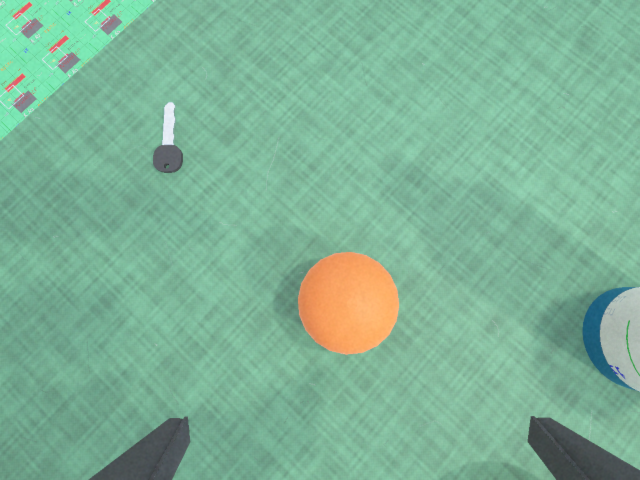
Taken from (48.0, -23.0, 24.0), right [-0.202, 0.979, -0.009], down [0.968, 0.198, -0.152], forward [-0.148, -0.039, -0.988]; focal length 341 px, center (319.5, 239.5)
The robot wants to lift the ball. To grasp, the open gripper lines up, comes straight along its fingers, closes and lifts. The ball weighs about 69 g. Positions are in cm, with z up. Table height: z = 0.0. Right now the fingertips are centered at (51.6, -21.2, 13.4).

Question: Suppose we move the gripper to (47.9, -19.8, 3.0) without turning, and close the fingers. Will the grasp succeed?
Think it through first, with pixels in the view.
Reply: Open fingertips: (294, 302) and (456, 301)
Their height above the table: 3.0 cm
Way in: clear.
The fingers overlap it by 3.0 cm from their tips.
Width at the pads: 5.9 cm
Once gripped, the pads press on it head-on.
Weight: about 69 g
Center of mass: (348, 301)
The pads can hold that.
Answer: Yes.

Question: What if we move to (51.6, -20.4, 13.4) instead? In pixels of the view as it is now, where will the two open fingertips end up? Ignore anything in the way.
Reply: (217, 435) and (557, 434)

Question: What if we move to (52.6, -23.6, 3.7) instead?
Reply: (211, 371) and (383, 370)

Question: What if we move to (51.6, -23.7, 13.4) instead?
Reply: (107, 410) and (442, 409)
